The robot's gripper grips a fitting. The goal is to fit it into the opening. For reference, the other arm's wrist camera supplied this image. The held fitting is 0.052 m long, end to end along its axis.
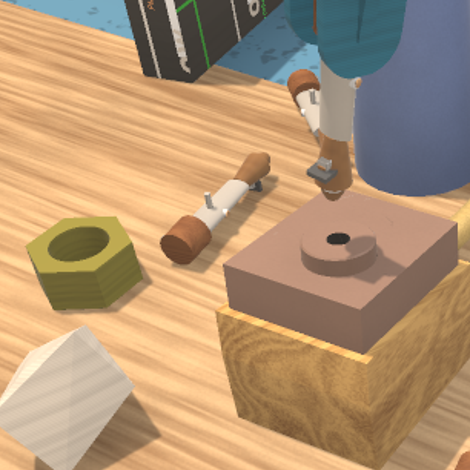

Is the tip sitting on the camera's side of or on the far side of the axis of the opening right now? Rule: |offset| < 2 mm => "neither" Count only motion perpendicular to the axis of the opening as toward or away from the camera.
neither
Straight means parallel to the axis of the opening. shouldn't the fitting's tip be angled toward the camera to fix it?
yes
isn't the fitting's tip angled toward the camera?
no
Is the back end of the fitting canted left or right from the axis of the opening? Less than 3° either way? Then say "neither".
Right
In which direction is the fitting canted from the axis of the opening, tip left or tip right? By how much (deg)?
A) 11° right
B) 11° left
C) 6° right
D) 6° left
D
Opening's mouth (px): (338, 238)
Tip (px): (332, 196)
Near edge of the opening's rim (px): (338, 245)
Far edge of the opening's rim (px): (337, 232)
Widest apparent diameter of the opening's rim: 24 px
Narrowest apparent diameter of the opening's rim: 12 px
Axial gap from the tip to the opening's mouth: 12 mm
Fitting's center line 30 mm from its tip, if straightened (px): (322, 69)
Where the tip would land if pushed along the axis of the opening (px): (336, 240)
